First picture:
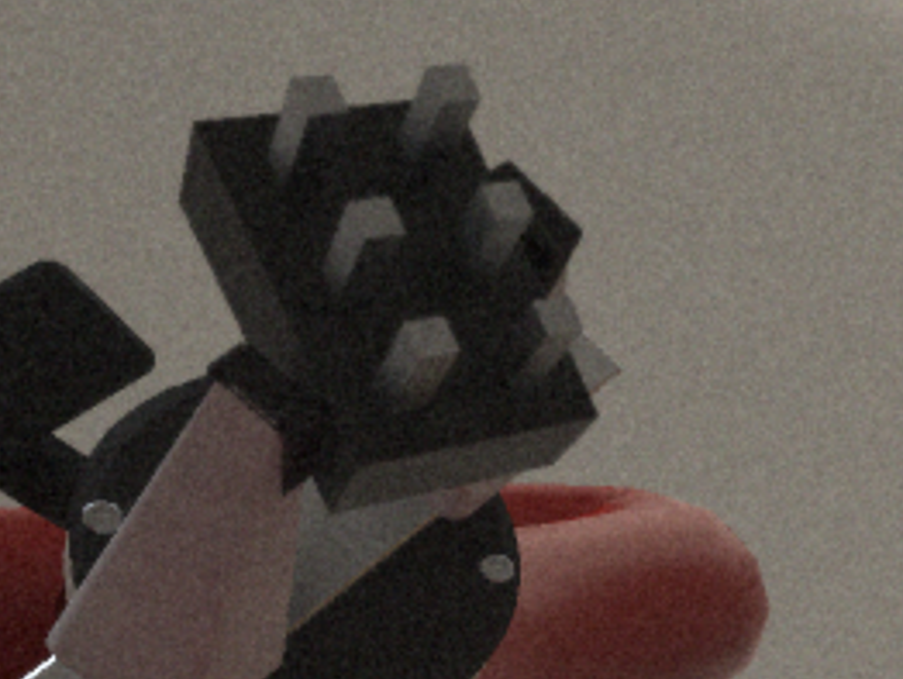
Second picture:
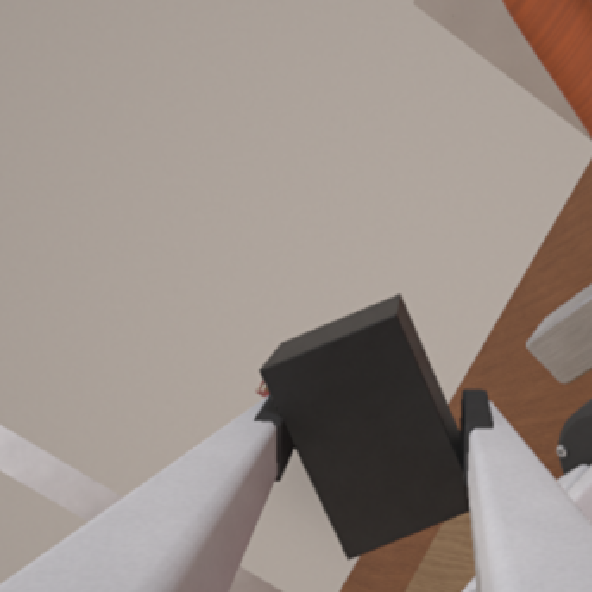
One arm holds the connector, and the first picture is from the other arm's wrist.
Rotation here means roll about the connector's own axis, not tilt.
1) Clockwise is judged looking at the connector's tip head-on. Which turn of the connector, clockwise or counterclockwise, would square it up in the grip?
Counterclockwise

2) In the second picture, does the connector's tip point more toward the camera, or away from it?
Away

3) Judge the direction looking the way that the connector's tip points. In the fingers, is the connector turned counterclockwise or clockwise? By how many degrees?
25° counterclockwise

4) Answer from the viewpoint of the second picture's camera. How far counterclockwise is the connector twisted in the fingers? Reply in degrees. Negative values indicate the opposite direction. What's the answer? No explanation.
25
